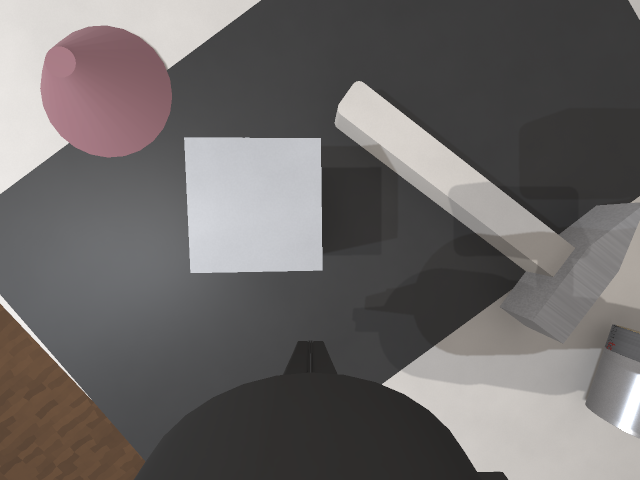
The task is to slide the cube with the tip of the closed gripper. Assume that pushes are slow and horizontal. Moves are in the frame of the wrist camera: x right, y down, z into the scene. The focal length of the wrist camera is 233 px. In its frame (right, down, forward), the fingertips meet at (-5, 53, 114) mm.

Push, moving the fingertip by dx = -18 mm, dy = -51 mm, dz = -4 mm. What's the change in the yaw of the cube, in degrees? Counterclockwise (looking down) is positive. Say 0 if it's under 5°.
0

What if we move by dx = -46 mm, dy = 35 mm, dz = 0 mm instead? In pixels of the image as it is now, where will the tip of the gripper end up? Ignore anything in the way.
(215, 419)

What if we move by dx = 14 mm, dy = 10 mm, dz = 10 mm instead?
(337, 357)

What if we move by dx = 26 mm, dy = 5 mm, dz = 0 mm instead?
(364, 359)

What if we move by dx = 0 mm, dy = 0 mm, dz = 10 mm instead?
(311, 339)

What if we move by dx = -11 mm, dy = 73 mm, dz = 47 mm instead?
(296, 421)

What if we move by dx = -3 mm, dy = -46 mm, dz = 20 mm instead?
(305, 251)

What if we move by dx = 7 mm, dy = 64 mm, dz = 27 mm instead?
(324, 433)
